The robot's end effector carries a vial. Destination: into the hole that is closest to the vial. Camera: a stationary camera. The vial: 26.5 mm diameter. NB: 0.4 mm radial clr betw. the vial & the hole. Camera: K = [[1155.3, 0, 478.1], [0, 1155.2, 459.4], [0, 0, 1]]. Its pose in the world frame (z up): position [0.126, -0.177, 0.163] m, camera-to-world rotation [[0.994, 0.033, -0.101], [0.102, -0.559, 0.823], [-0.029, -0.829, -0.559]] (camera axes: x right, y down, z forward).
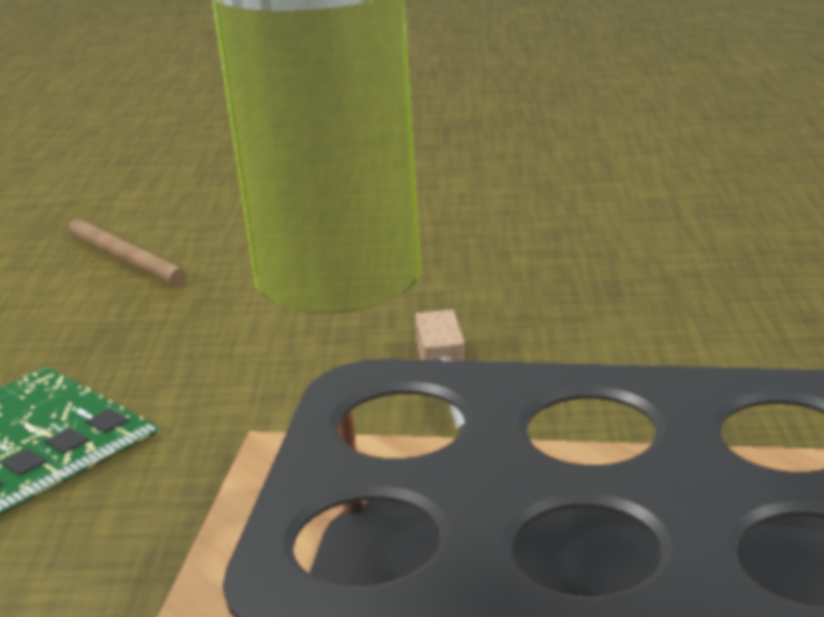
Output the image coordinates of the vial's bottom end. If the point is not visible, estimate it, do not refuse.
[339, 279]

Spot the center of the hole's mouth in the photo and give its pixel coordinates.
[366, 534]

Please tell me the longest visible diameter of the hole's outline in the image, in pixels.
147

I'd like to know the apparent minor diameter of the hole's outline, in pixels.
88

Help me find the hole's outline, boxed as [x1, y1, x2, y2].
[293, 491, 439, 581]

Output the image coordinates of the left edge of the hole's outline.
[292, 542]

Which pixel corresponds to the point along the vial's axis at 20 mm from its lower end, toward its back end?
[326, 158]

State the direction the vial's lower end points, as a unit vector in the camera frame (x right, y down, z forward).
[0.03, 0.83, 0.56]

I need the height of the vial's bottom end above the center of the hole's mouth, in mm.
51.8

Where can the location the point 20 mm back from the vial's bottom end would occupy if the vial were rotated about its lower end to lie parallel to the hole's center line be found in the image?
[326, 158]

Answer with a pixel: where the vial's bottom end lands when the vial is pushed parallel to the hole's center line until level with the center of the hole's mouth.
[366, 534]

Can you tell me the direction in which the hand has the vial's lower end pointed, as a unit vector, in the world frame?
[0.00, 0.00, -1.00]

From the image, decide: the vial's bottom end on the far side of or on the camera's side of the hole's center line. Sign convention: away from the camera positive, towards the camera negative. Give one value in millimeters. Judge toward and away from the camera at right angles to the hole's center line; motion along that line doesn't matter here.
-0.2

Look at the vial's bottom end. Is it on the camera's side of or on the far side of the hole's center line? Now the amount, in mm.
0.2 mm to the camera's side

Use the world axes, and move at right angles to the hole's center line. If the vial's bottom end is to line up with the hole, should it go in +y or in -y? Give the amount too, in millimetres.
0.3 mm +y

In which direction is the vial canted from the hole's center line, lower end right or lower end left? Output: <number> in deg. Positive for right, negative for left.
0

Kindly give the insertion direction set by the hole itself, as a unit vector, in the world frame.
[0.00, 0.00, -1.00]

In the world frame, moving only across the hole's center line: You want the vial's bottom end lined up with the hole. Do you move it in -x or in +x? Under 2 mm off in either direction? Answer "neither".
neither
